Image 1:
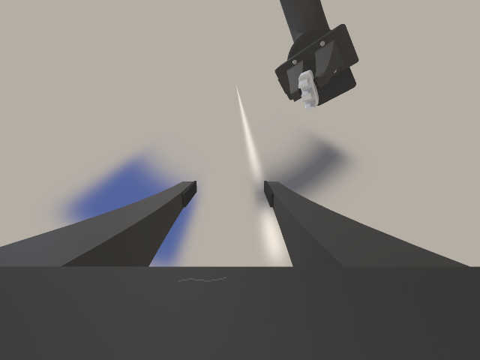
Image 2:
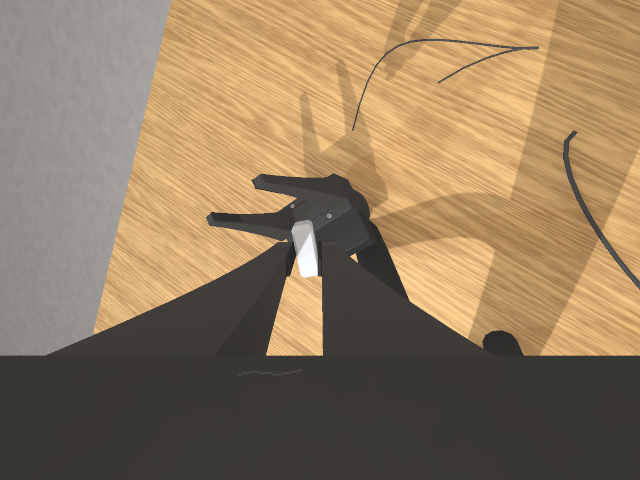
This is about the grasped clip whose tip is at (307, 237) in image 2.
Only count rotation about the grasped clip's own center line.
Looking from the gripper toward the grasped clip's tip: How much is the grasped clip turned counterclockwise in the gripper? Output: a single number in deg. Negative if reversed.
10
